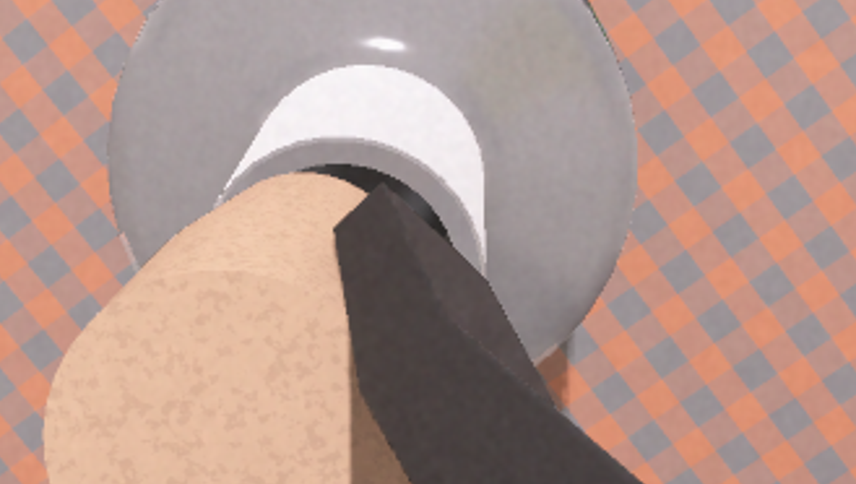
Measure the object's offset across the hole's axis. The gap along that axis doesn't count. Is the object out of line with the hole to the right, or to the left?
left

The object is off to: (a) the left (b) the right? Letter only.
a

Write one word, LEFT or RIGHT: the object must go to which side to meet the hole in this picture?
RIGHT

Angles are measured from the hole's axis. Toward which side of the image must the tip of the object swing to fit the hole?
Left

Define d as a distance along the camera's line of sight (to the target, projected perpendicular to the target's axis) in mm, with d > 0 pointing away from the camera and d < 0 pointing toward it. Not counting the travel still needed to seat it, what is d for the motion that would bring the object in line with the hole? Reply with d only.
4

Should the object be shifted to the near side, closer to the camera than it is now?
No

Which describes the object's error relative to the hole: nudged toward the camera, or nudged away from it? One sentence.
It's nudged toward the camera.
